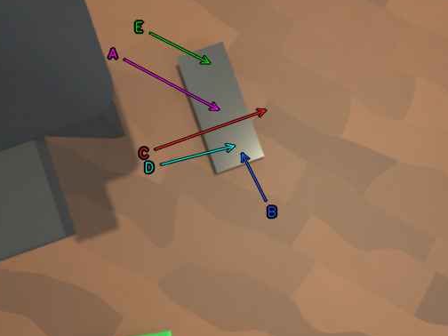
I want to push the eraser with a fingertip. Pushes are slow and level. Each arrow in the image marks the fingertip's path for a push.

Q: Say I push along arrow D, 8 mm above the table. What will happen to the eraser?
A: It slides, and turns counterclockwise by about 25° (seen from above).
